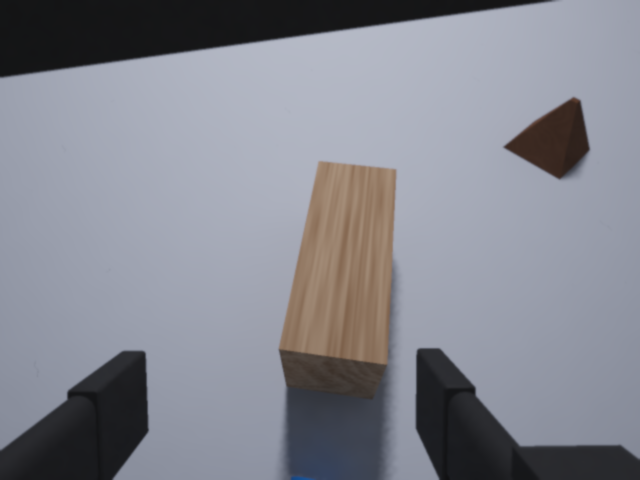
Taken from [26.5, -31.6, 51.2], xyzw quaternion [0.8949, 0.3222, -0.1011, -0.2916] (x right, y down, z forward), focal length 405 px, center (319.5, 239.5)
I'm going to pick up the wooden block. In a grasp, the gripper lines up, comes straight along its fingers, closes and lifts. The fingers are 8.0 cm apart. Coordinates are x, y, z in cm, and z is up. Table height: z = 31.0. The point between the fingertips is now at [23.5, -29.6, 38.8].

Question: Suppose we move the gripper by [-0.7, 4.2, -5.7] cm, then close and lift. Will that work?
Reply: Yes

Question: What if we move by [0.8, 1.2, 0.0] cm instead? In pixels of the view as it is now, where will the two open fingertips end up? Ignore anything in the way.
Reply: [196, 378] and [458, 375]

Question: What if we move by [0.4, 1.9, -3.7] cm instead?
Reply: [226, 388] and [430, 386]
